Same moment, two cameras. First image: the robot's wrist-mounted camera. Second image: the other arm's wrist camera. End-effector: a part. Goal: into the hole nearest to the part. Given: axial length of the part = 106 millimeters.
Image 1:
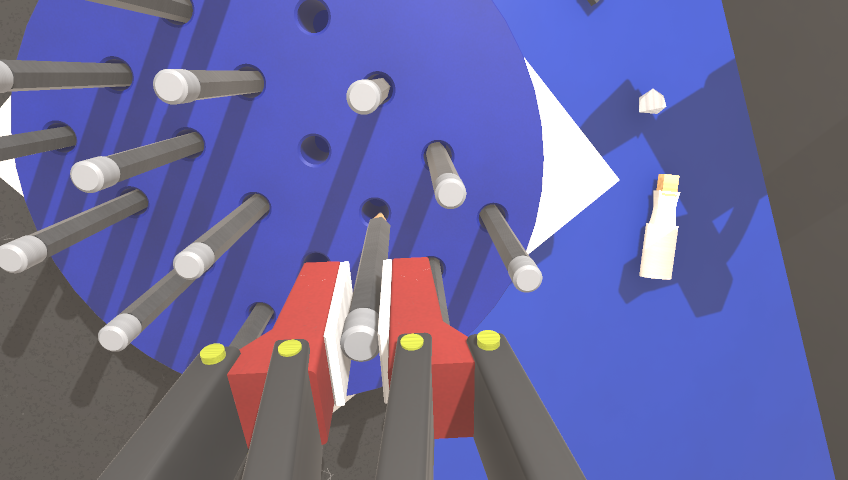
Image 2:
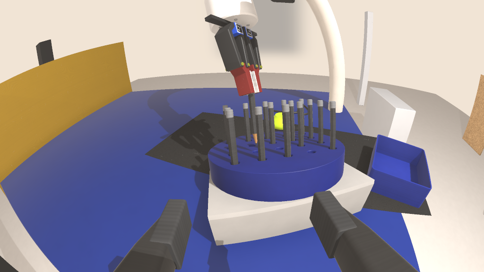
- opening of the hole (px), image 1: (375, 213)
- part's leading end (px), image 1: (380, 213)
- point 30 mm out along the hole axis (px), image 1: (370, 233)
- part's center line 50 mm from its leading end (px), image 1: (374, 255)
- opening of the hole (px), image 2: (256, 151)
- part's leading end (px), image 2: (256, 146)
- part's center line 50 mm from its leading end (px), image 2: (253, 112)
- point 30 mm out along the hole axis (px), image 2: (255, 132)
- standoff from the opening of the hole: 10 mm
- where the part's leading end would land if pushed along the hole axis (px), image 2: (256, 152)
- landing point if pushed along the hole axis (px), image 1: (381, 207)

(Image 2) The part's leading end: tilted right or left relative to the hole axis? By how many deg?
right, 1°

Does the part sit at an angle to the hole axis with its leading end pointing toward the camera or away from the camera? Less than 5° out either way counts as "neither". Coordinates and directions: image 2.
neither

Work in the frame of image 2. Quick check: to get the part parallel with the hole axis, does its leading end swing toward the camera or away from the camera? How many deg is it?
0°

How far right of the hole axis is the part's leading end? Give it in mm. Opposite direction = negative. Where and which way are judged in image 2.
+1

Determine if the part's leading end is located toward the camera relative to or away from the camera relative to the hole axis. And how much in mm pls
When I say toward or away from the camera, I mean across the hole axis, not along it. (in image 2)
toward, 4 mm

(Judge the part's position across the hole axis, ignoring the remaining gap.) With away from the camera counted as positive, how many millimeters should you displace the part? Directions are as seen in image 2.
4 mm

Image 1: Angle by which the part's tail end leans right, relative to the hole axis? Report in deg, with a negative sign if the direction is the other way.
+1
